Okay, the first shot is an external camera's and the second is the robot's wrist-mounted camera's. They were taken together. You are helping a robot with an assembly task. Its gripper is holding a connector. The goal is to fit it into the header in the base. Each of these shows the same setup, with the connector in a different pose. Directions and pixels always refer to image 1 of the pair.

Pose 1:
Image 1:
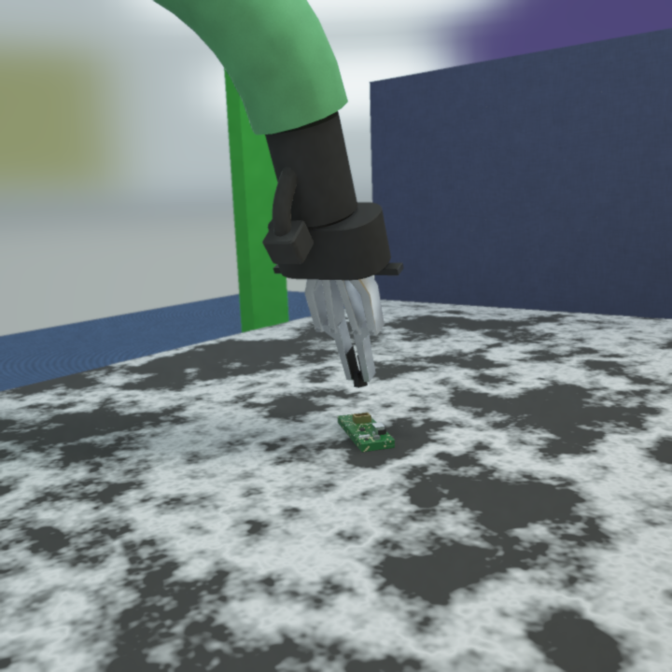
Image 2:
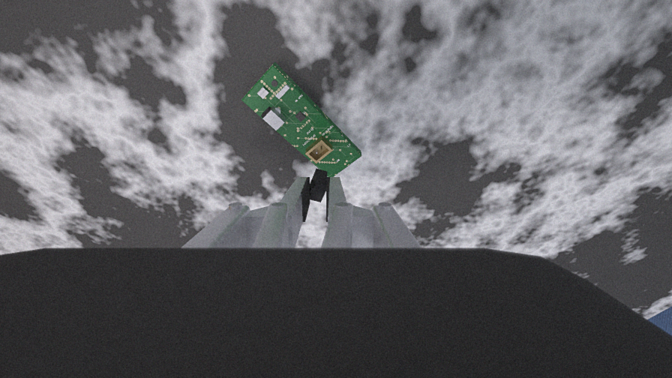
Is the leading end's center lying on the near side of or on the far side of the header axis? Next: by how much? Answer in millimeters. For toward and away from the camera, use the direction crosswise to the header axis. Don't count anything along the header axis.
1.7 mm to the far side

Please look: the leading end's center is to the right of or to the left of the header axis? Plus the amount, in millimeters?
0.2 mm left

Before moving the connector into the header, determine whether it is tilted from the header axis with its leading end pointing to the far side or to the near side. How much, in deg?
3° to the near side

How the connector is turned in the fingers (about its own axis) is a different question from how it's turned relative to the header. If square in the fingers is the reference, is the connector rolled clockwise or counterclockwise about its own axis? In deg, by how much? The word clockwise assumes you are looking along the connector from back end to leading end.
21° clockwise
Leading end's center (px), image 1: x=360, y=386
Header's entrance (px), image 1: x=361, y=414
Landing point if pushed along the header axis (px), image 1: x=361, y=414
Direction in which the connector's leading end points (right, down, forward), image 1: [0.05, 0.99, 0.15]

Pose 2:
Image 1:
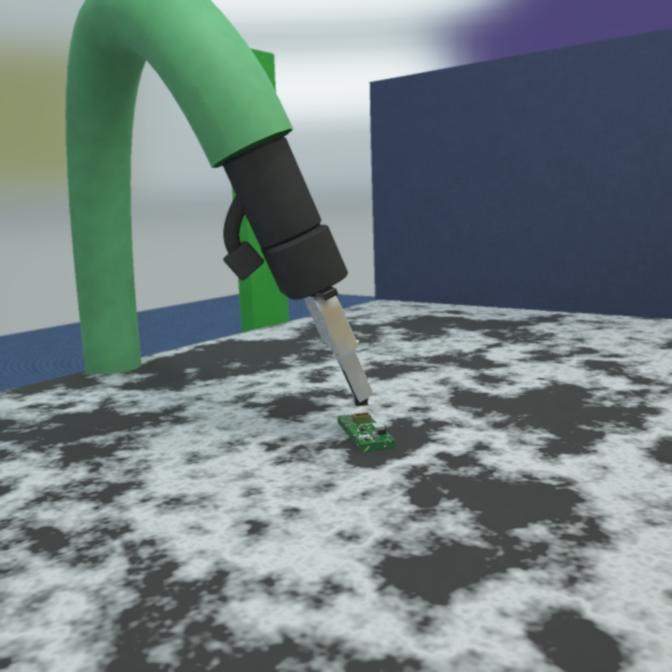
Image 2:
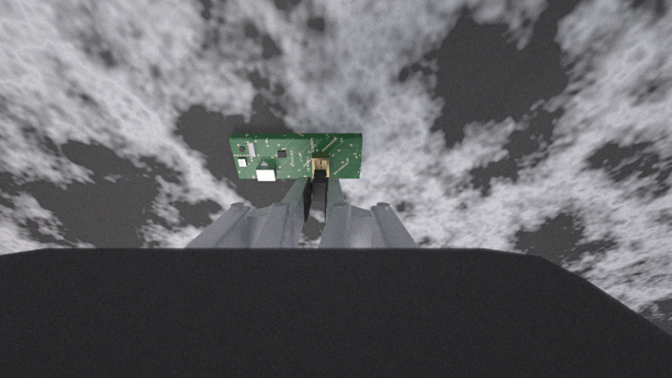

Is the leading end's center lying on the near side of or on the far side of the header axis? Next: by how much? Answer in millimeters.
0.0 mm

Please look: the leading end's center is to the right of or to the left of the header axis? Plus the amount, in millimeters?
0.0 mm

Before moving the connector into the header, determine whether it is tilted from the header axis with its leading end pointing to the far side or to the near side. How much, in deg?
0°

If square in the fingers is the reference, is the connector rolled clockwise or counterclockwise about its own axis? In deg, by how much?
0°
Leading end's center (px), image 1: x=361, y=405
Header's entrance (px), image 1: x=361, y=414
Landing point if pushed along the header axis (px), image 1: x=361, y=414
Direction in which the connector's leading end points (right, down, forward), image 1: [0.04, 0.98, 0.20]

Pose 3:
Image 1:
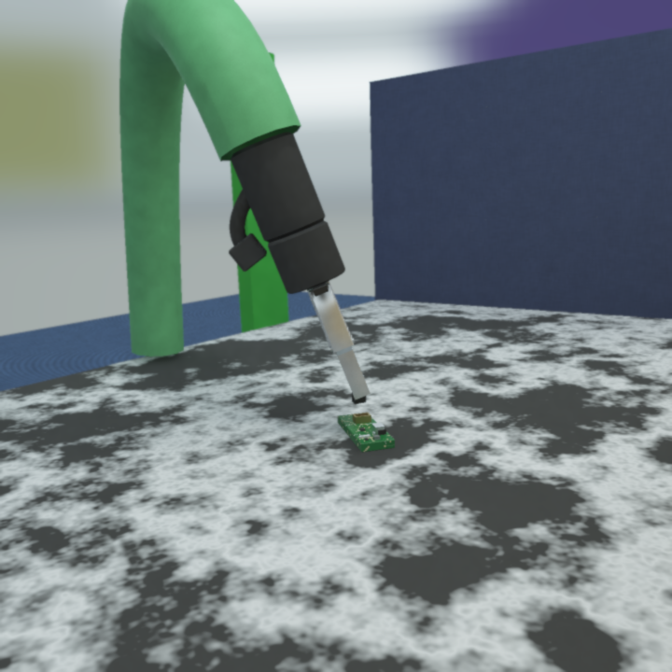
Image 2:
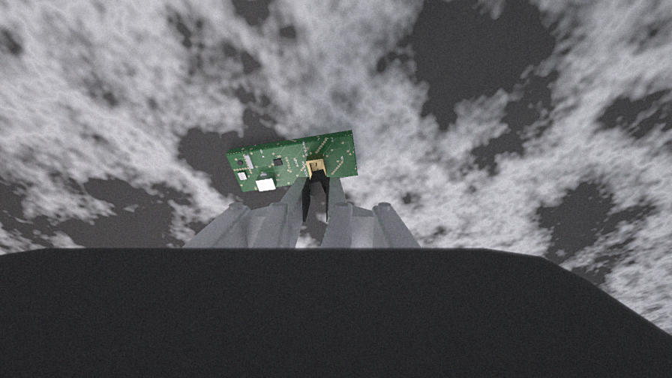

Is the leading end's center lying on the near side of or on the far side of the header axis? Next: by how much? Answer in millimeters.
2.9 mm to the far side

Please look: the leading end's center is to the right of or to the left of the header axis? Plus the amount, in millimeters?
2.1 mm left

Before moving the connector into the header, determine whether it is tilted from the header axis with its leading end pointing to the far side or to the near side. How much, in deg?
6° to the far side

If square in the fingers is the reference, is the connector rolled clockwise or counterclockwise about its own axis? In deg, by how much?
18° counterclockwise
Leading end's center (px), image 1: x=359, y=402
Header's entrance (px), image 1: x=361, y=414
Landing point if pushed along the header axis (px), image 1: x=359, y=413
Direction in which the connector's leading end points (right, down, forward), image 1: [0.02, 0.95, 0.30]
